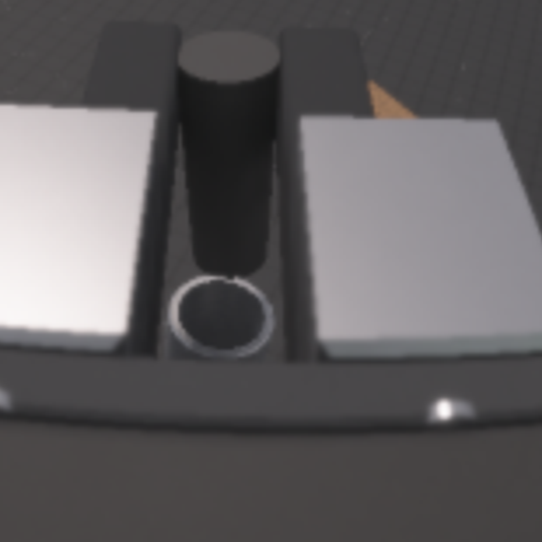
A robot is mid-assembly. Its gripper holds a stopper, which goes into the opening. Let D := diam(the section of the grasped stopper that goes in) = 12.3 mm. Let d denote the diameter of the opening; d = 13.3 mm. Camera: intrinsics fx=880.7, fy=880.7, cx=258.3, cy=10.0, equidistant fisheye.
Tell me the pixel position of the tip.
[229, 253]

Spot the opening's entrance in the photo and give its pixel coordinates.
[221, 313]

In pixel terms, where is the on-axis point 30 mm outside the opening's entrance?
[246, 172]

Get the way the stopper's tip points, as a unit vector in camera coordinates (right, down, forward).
[-0.01, 0.89, 0.45]

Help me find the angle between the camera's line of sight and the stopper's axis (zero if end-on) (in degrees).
47 deg

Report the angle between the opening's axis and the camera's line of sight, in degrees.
37 deg

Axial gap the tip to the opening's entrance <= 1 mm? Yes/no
no

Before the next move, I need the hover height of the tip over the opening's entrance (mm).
8 mm

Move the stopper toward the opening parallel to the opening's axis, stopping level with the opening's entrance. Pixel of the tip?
[223, 288]

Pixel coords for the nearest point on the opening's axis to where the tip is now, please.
[227, 279]

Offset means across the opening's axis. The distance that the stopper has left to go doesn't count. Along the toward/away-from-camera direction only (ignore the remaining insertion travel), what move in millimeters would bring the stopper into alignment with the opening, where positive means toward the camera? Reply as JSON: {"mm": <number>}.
{"mm": 5}

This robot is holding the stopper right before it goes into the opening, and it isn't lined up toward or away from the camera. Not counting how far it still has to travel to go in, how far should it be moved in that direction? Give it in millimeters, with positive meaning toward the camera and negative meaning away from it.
+5 mm

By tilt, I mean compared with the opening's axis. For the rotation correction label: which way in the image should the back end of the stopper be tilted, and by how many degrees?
Right, 8°

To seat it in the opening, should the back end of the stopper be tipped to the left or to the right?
right

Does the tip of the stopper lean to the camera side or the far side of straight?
It leans to the camera side, by 6°.

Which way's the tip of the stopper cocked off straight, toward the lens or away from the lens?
Toward

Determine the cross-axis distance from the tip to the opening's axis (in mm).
5 mm

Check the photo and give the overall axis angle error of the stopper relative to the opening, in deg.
10 deg
